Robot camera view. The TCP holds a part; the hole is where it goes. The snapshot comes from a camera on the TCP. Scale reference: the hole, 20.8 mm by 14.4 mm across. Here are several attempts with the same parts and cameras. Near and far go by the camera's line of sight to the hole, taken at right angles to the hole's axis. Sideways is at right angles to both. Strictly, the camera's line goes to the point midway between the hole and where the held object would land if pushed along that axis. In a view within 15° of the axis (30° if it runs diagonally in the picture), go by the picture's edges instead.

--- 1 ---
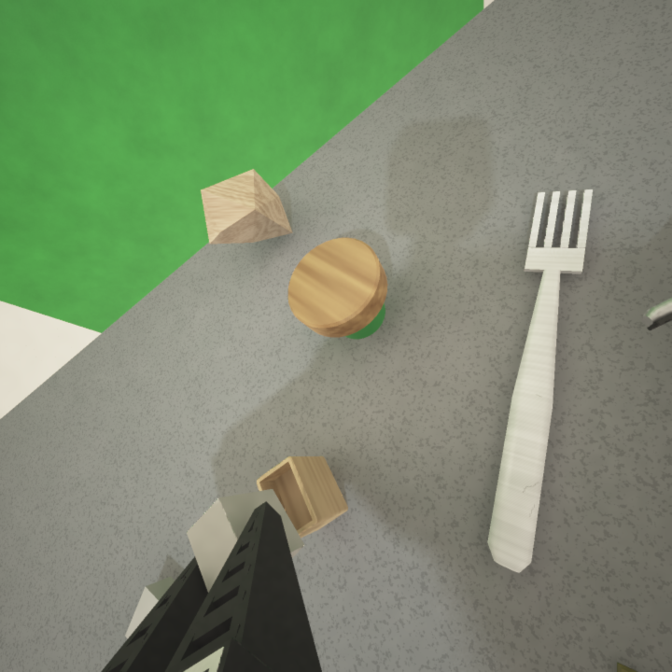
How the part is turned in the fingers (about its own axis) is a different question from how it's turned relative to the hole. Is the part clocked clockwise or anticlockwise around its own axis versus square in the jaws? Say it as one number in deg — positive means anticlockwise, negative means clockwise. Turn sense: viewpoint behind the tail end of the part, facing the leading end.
11.1
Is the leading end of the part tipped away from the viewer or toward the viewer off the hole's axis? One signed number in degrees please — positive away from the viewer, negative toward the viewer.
0.0
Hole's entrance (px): (284, 500)
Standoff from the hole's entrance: 9 mm

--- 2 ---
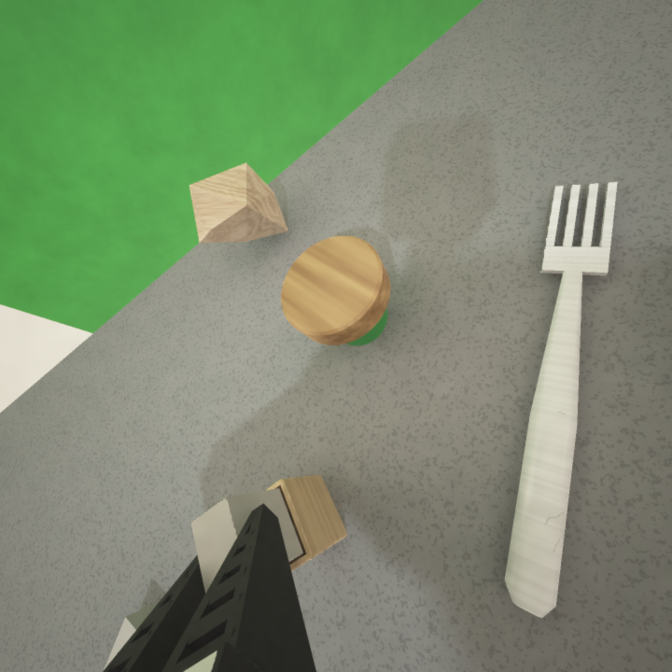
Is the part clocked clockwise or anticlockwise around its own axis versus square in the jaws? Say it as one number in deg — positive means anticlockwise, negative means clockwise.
0.0
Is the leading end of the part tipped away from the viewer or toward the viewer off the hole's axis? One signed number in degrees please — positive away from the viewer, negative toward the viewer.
0.0
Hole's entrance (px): (275, 529)
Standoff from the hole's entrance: 0 mm

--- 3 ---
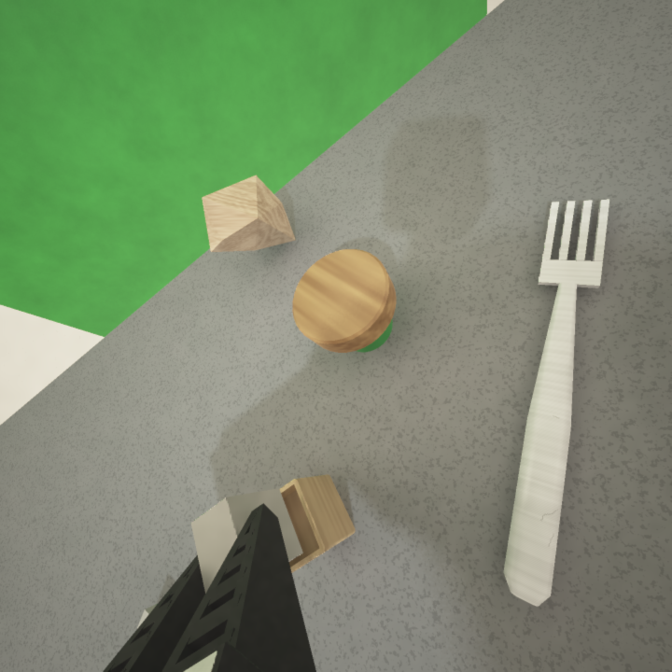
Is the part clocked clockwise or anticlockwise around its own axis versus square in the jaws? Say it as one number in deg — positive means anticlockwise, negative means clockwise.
0.0
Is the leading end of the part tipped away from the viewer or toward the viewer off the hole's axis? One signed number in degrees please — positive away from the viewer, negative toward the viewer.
0.0
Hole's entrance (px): (289, 525)
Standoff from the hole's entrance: 8 mm

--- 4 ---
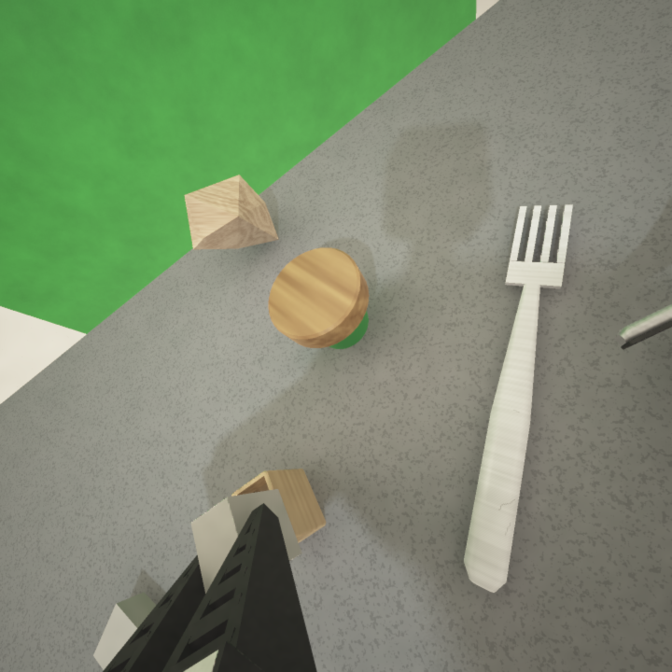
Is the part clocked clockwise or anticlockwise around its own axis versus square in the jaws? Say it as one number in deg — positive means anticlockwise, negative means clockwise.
0.0
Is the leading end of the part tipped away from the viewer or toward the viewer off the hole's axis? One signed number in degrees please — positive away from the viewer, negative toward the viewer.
0.0
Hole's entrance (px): (258, 516)
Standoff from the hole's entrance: 5 mm

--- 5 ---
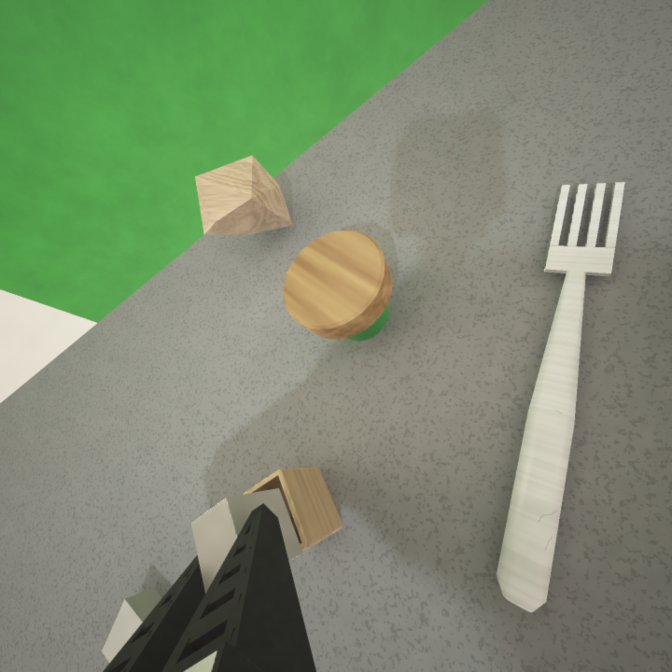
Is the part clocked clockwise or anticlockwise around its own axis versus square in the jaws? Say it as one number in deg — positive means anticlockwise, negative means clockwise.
0.0
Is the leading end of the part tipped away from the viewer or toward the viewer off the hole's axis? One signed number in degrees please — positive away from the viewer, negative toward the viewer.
0.0
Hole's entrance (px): (272, 518)
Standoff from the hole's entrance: 0 mm

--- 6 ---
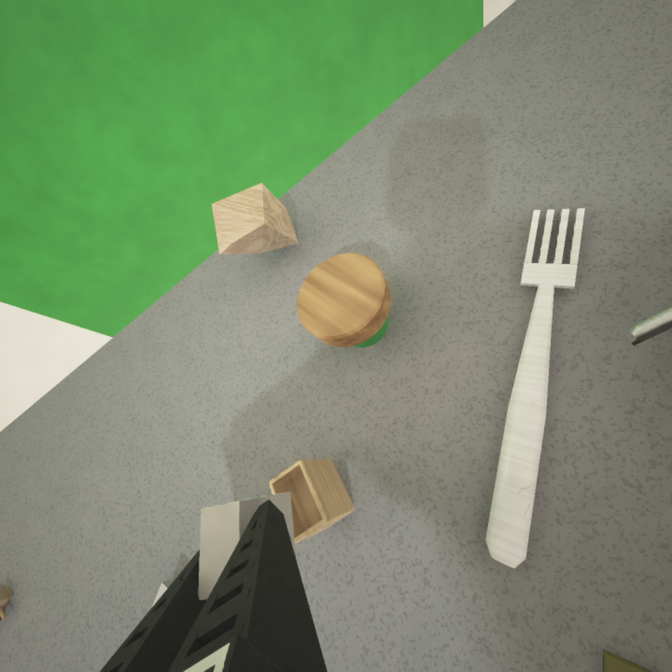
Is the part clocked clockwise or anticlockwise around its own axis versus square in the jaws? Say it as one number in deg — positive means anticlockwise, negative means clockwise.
-20.7
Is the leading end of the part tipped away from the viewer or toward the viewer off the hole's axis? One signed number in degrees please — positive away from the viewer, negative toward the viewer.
0.0
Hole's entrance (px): (295, 500)
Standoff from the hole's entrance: 18 mm

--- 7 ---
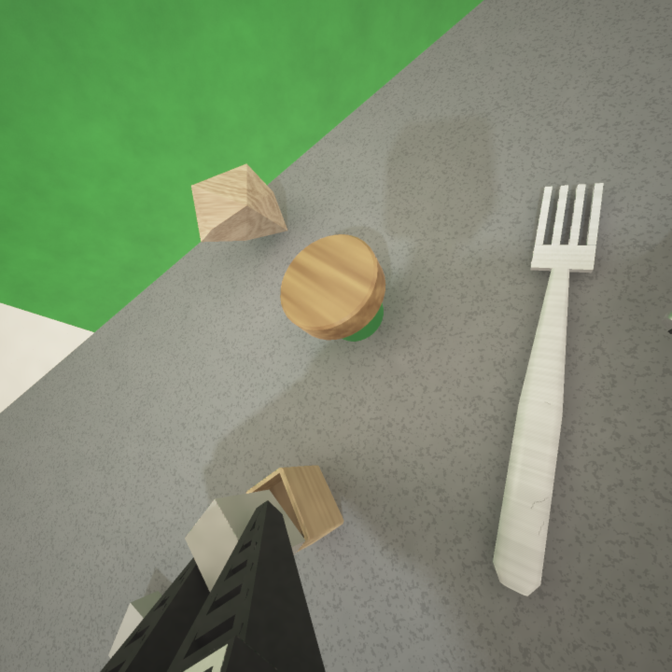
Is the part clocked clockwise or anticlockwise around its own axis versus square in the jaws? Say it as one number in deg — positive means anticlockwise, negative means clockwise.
17.3
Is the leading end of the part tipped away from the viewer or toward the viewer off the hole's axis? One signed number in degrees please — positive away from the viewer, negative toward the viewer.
0.0
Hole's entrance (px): (274, 514)
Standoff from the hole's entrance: 3 mm

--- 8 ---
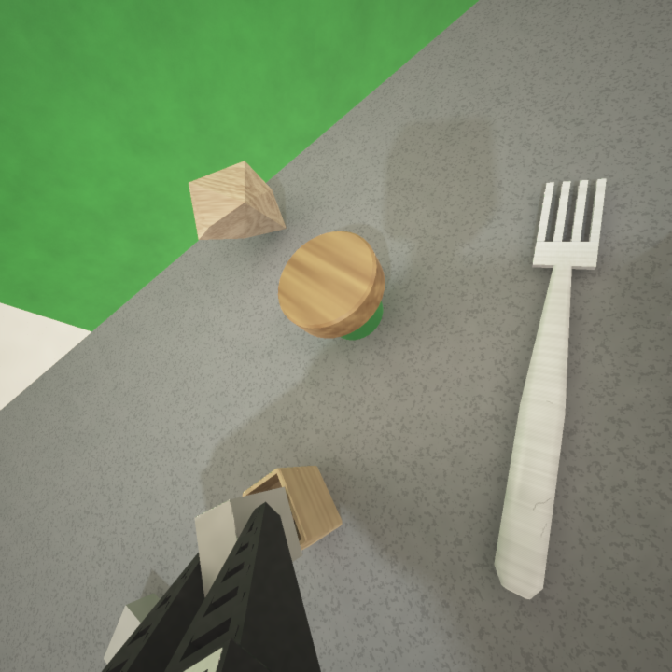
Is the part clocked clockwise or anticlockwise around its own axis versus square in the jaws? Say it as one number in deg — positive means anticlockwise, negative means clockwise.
-8.2
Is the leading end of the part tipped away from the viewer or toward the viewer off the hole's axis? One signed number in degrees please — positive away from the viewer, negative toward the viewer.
-2.0
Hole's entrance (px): (271, 516)
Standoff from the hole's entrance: 1 mm
